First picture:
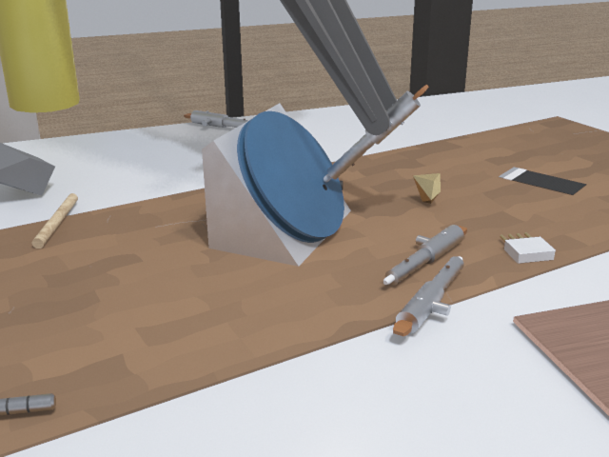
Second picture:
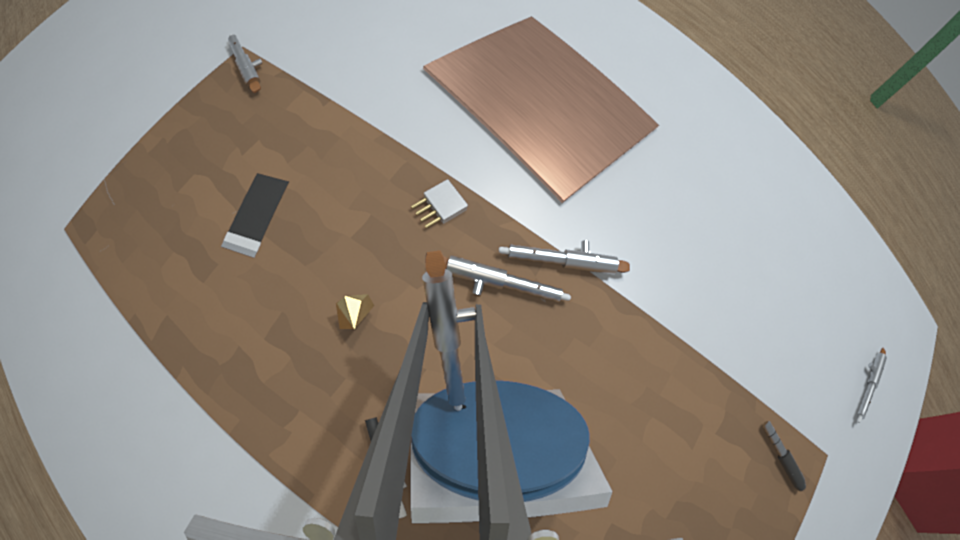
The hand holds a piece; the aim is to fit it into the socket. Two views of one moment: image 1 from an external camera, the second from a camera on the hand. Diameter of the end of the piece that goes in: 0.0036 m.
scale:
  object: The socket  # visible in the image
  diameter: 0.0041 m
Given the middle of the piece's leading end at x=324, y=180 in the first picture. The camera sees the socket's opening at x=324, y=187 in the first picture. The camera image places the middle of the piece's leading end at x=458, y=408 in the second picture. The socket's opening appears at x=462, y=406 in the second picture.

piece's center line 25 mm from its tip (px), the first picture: x=354, y=153
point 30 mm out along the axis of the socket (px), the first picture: x=363, y=164
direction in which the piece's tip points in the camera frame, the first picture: [-0.68, 0.61, 0.42]
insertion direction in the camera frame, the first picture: [-0.73, 0.41, 0.55]
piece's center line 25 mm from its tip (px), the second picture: x=451, y=369
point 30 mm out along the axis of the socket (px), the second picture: x=464, y=352
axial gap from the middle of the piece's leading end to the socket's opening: 1.2 mm
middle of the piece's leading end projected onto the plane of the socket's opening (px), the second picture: x=458, y=410
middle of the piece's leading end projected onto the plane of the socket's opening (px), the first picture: x=323, y=181
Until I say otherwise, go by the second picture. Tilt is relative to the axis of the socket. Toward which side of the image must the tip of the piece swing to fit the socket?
Left
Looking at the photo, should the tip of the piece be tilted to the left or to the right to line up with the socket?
To the left.
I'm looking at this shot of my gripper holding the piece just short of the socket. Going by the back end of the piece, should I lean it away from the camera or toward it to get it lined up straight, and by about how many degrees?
Away from the camera, 11°
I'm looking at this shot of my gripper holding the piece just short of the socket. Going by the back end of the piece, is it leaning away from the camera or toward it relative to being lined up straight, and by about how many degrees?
Toward the camera, 11°
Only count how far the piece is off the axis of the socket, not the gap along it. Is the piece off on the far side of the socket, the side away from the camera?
No
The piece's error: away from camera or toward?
Toward the camera.
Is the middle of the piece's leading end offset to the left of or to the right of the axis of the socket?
left
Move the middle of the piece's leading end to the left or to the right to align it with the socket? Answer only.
right
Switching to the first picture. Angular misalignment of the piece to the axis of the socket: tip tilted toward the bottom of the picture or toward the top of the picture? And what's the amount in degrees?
11 degrees down
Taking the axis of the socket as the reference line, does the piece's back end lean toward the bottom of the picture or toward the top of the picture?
up
